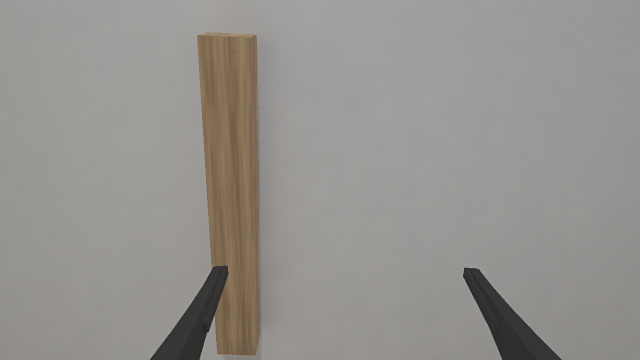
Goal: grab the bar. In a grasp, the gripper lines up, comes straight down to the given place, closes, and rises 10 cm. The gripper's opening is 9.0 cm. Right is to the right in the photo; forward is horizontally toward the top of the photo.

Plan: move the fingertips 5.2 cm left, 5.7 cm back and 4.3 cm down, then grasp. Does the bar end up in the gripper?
Yes.

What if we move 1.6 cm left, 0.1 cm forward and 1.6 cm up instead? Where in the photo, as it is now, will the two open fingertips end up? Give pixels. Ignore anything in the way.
(172, 293) and (430, 296)

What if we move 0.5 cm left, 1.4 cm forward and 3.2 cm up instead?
(185, 291) and (484, 293)

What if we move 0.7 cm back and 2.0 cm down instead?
(239, 257) and (447, 259)

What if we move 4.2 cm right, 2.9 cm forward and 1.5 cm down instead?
(338, 183) and (569, 185)

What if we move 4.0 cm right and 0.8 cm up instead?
(333, 283) and (580, 285)

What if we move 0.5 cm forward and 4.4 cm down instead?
(246, 206) and (436, 207)
